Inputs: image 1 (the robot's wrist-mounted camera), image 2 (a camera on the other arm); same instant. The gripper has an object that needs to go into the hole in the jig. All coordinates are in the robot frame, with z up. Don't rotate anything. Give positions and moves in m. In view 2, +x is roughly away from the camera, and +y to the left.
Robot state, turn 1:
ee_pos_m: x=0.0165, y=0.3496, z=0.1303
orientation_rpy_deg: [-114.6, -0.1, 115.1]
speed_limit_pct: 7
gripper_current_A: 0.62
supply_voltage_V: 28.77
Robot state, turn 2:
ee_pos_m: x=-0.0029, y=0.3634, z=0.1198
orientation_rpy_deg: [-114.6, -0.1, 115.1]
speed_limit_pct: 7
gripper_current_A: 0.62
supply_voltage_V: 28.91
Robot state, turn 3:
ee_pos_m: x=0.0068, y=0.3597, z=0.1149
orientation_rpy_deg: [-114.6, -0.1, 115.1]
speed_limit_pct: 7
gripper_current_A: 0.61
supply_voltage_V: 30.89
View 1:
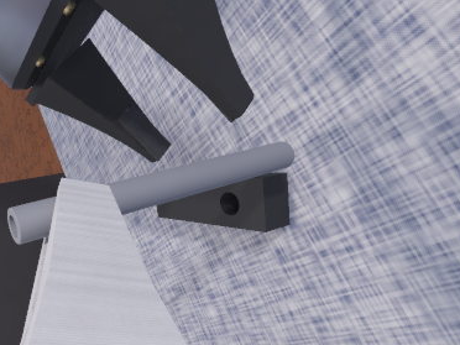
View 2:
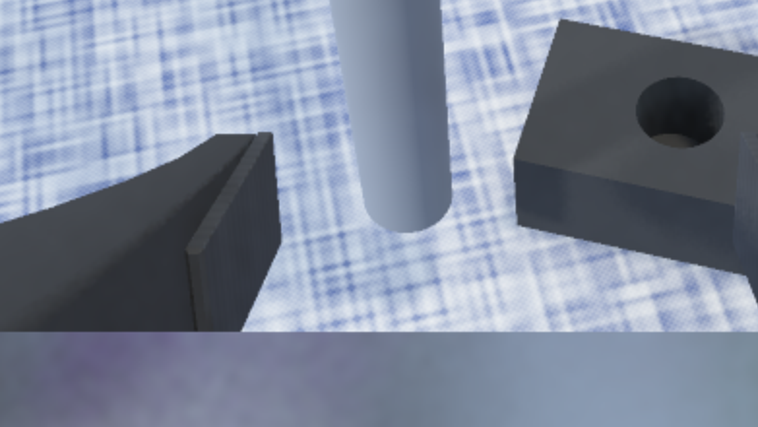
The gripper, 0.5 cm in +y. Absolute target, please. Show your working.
Now at x=0.0068, y=0.3597, z=0.1149
Move by x=0.0000, y=0.0050, z=0.0000
x: 0.0068 + 0.0000 = 0.0068
y: 0.3597 + 0.0050 = 0.3647
z: 0.1149 + 0.0000 = 0.1149
So: x=0.0068, y=0.3647, z=0.1149

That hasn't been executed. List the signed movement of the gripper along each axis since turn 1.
x=-0.0097, y=0.0101, z=-0.0154

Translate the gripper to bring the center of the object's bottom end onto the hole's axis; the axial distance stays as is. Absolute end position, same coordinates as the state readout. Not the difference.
x=0.0201, y=0.3230, z=0.1149
